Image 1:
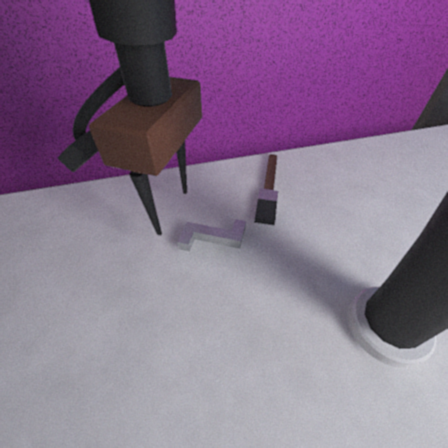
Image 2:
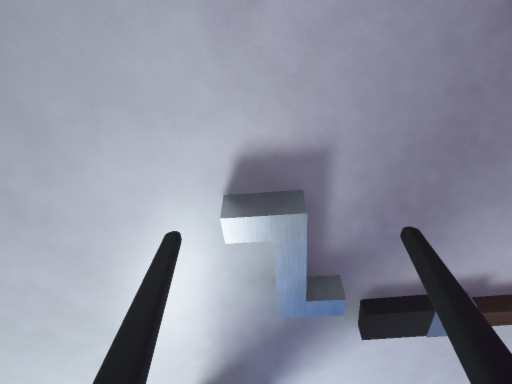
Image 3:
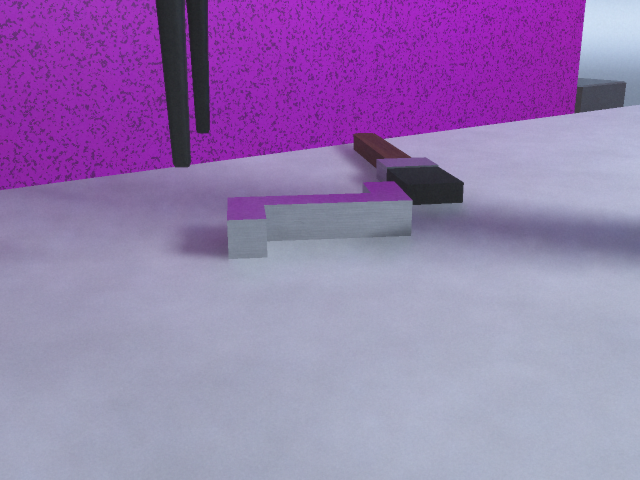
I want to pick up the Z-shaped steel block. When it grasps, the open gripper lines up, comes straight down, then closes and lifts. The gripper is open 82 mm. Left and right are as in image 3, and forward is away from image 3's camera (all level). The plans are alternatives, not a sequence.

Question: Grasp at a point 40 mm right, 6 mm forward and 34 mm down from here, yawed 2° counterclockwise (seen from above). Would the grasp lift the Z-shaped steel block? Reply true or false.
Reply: true

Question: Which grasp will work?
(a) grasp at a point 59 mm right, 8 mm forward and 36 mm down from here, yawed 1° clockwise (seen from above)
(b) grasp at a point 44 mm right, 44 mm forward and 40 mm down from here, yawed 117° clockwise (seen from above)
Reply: (a)

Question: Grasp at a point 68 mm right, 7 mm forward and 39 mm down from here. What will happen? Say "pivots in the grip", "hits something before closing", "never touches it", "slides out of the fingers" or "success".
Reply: success

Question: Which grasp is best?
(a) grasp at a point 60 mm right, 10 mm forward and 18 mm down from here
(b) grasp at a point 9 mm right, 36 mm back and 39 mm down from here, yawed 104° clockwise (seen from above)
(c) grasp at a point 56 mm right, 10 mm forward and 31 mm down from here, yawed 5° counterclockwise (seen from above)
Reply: (c)

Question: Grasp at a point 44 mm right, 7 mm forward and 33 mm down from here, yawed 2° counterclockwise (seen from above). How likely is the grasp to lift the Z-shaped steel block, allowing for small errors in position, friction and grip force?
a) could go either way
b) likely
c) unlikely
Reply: b

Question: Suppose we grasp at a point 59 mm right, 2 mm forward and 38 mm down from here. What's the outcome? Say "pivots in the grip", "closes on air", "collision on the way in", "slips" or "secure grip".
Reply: secure grip
